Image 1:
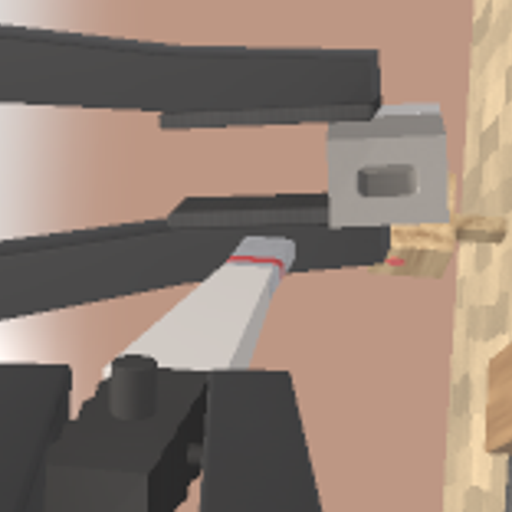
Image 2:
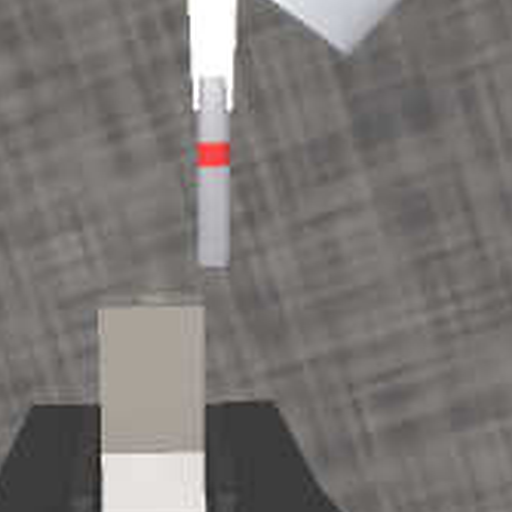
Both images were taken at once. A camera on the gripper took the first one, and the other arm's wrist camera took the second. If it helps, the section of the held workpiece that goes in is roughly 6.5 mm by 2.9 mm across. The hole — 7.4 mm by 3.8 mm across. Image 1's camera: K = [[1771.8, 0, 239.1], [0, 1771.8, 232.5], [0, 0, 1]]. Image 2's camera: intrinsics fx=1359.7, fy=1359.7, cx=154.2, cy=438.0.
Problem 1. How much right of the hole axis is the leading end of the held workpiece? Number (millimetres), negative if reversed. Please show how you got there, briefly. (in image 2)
Tip at [214, 260], hole at [152, 299]
Gap along the axis ≈ 5.3 mm
Pushed straight in, it lands at [214, 314]
Its miss has a component of 62.4 px right
Scale that way ≈ 9.57 px/mm
Offset = 62.4 / 9.57 = 6.5 mm
Answer: 6.5

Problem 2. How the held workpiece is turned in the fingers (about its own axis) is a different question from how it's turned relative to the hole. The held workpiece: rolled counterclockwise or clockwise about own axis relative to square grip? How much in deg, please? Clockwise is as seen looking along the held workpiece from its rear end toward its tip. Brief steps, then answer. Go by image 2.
Across its tip, its midline runs from [199, 260] to [229, 260]
Square in the fingers, that would run from [199, 260] to [229, 260]
So it's rolled about 0°
Answer: 0 deg

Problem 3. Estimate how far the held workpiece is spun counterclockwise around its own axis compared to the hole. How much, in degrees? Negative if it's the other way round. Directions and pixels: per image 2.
-5

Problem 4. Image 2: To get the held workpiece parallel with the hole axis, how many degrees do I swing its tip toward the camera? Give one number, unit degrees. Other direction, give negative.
7

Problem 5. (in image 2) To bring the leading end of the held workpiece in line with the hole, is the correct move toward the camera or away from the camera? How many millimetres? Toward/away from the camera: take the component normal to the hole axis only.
Away, 14.7 mm

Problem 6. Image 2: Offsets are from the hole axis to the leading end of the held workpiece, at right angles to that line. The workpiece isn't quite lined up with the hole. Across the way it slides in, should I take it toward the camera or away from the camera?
away
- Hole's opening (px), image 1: [387, 181]
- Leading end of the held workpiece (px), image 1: [269, 248]
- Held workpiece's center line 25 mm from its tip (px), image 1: [230, 306]
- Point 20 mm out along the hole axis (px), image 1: [390, 219]
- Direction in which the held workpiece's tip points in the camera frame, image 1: [0.18, -0.24, 0.95]
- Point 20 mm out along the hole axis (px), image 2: [149, 112]
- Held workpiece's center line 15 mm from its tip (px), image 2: [214, 103]
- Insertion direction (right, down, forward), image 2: [0.01, 0.98, 0.20]
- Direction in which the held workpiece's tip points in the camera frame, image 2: [0.01, 0.95, 0.31]
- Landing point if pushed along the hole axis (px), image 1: [271, 238]

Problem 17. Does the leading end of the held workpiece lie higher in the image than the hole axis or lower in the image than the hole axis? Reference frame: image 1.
Lower

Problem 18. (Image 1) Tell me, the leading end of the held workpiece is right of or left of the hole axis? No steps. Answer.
Left

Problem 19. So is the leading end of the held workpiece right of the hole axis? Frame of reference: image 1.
No
